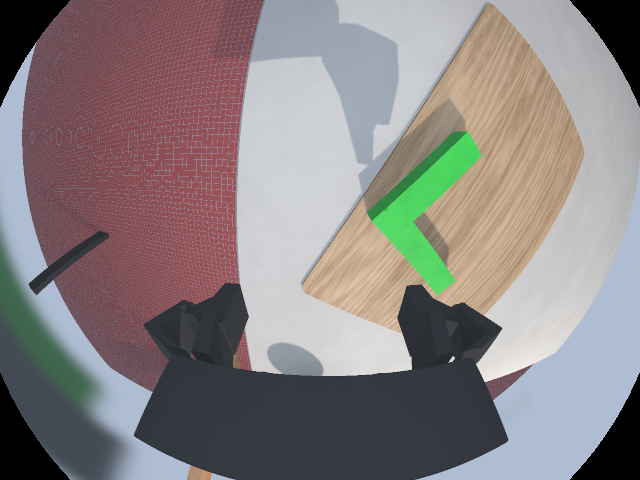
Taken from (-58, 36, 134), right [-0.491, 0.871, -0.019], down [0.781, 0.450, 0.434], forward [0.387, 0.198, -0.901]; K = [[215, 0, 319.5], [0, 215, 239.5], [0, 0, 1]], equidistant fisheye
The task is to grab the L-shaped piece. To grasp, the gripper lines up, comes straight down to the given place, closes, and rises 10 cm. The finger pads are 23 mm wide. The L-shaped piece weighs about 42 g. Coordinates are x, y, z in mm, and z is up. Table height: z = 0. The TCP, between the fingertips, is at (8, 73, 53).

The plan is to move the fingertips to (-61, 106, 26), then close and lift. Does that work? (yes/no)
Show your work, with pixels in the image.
Open fingertips: (363, 205) and (485, 212)
Their height above the table: 26 mm
Way in: clear.
Between the pads: nothing. They close 10 mm short of it.
Answer: no

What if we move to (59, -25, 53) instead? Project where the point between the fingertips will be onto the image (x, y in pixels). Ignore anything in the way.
(150, 285)

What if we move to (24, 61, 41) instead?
(290, 299)

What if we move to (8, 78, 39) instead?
(330, 291)
